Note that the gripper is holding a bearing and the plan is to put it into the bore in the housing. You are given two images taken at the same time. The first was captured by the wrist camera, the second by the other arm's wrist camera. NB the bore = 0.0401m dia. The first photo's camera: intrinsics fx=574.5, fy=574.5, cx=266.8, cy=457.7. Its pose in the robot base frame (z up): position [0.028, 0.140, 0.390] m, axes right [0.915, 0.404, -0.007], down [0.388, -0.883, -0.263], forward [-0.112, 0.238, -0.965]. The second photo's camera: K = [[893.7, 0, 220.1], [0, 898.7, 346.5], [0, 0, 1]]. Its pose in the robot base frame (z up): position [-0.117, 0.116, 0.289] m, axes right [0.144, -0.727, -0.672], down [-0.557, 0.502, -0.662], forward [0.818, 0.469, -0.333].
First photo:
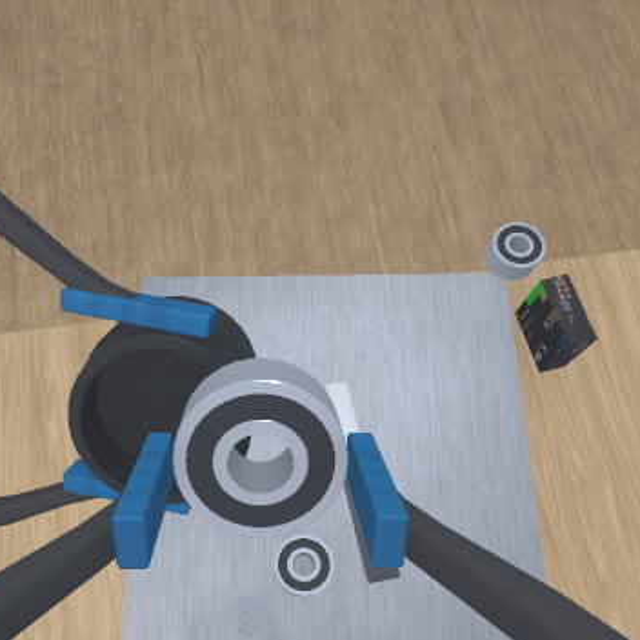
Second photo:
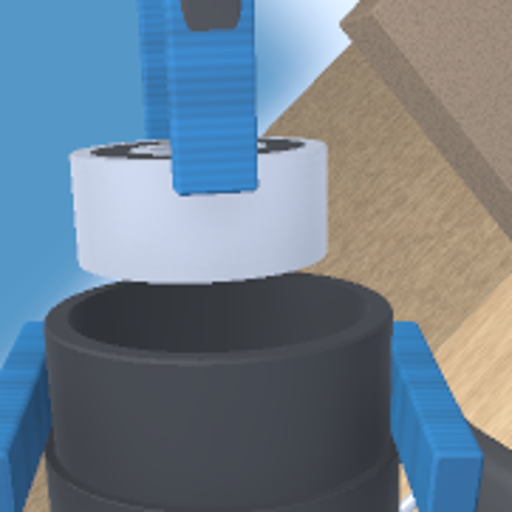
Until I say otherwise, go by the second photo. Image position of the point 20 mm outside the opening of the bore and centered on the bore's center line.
[211, 154]

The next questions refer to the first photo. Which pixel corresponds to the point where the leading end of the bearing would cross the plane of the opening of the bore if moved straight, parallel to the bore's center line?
[260, 431]

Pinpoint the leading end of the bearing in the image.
[260, 434]

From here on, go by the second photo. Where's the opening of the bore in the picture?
[217, 306]

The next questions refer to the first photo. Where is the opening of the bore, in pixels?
[160, 426]

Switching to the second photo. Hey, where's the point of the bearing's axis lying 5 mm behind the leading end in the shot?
[201, 222]

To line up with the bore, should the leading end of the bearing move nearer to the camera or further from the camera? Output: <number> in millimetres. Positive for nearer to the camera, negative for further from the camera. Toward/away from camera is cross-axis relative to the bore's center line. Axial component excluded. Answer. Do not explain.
25.3

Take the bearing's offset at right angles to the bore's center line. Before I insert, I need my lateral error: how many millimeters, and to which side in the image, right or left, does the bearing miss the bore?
1.9 mm, left

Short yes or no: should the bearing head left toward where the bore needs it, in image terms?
No

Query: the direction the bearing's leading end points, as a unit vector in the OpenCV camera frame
[0.04, 0.95, 0.30]

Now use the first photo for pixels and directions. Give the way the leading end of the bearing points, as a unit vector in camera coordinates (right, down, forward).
[-0.01, -0.43, 0.90]

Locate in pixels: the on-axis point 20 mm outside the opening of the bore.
[146, 461]

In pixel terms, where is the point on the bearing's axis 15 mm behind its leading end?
[260, 461]

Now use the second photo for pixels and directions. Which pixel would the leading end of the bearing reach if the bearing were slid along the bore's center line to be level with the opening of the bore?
[203, 266]

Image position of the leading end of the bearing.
[202, 254]

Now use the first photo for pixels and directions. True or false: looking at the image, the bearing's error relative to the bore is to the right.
True

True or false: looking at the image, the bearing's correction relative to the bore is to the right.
False
